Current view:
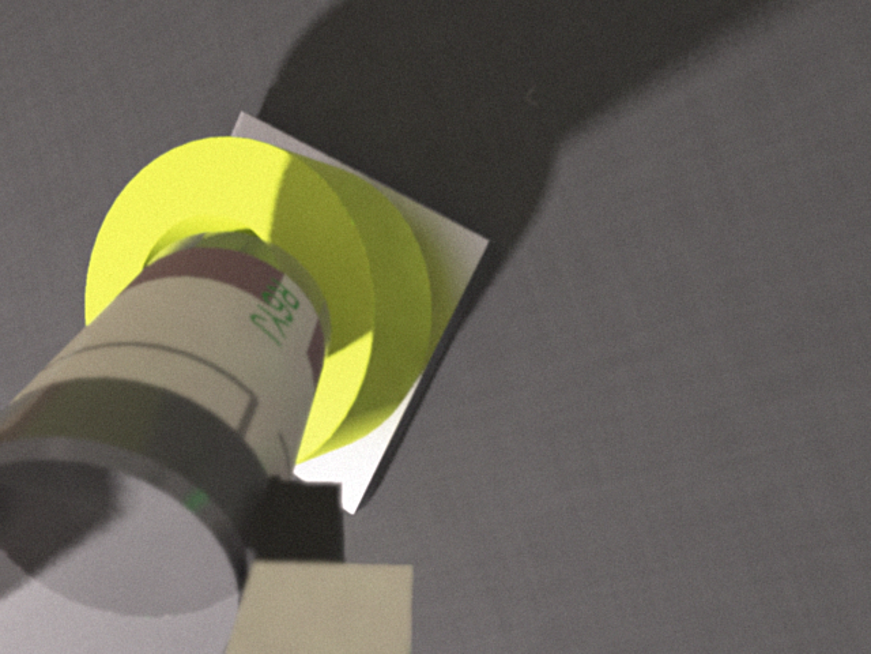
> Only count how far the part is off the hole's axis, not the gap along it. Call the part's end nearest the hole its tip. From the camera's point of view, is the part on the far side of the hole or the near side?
The near side

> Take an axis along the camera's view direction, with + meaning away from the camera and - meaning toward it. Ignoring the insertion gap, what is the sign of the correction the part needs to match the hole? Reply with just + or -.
+

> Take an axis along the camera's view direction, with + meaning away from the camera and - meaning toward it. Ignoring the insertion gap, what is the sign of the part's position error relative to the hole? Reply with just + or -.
-

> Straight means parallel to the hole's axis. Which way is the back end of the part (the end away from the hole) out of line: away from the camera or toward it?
Toward it

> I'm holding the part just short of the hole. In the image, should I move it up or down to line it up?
up

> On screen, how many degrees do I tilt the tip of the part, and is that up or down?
24°, down
